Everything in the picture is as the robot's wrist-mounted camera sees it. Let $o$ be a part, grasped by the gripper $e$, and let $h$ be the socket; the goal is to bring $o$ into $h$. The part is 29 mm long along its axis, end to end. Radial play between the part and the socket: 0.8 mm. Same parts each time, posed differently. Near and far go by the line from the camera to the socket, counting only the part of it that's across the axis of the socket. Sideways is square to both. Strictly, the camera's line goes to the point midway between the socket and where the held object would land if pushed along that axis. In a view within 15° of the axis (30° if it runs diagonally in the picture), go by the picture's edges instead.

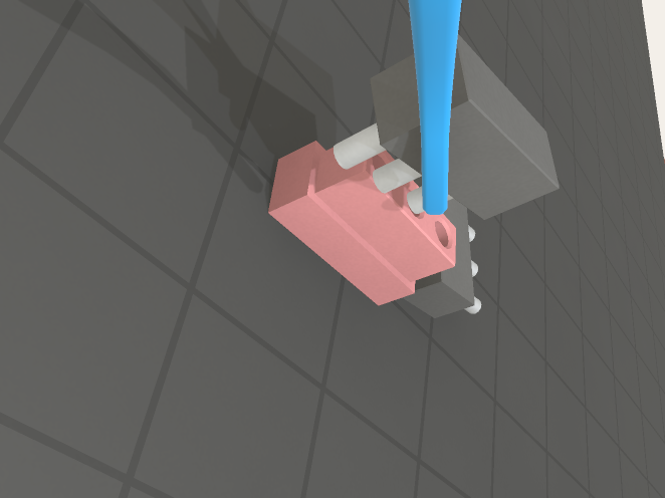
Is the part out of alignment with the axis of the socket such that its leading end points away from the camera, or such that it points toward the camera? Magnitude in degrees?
Toward, 2 deg
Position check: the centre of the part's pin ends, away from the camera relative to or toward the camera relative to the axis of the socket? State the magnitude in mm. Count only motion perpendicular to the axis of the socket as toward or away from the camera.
Toward, 19.1 mm
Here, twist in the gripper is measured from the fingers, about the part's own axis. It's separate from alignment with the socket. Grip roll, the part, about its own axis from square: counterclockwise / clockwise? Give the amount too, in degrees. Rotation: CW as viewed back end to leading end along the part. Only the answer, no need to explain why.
Counterclockwise, 17 deg
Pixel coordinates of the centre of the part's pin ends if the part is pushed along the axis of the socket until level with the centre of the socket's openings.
x=363, y=188

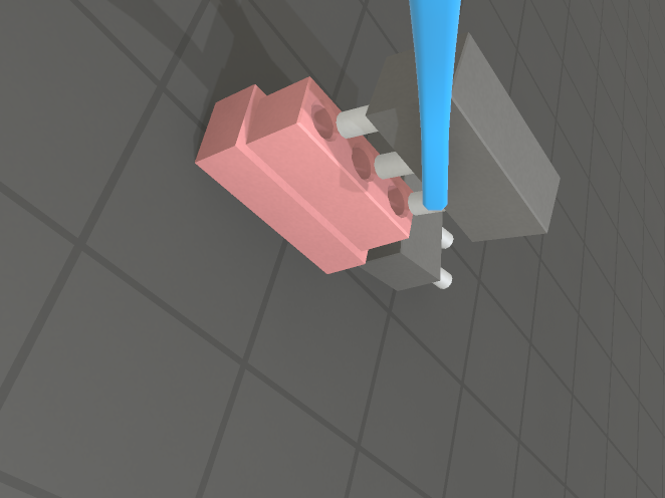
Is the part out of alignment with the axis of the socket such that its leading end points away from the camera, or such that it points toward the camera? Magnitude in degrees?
Away, 6 deg
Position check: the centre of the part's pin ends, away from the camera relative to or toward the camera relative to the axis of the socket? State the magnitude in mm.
Away, 1.5 mm
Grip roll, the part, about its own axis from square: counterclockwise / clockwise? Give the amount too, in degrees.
0 deg
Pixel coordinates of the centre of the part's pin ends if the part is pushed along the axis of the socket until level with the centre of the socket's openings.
x=371, y=170

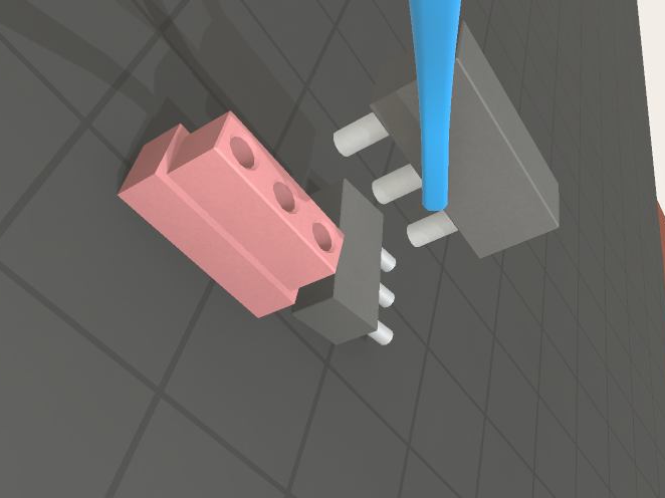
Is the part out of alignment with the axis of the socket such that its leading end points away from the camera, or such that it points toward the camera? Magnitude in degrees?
Toward, 1 deg
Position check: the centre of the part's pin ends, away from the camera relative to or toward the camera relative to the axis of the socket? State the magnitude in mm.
Away, 1.6 mm
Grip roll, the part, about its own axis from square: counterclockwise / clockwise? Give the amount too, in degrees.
Clockwise, 11 deg
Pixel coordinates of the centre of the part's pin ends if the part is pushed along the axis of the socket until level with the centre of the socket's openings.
x=306, y=225
